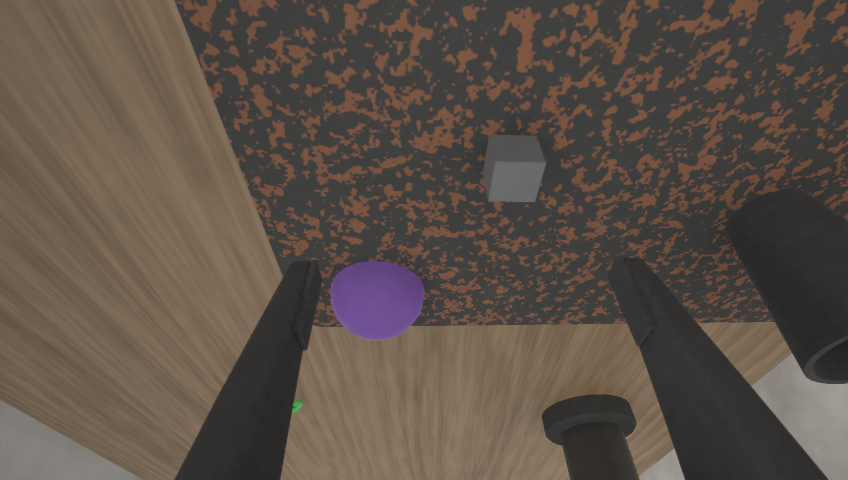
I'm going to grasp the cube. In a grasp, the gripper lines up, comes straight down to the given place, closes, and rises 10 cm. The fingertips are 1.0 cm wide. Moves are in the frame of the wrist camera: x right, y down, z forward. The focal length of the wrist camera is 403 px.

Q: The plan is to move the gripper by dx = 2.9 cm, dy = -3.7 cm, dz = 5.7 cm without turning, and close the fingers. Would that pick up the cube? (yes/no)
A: yes

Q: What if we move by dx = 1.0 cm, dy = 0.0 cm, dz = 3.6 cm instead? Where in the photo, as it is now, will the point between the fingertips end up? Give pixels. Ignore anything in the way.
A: (480, 261)

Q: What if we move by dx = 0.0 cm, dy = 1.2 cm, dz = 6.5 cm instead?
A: (452, 283)

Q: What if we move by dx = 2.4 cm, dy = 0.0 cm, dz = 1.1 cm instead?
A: (529, 265)

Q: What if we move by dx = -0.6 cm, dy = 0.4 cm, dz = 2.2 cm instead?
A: (445, 273)

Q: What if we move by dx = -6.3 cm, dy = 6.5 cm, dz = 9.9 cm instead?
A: (340, 368)

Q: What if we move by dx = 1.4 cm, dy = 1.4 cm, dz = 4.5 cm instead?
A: (485, 292)

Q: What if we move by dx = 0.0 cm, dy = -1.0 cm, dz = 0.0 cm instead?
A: (465, 237)
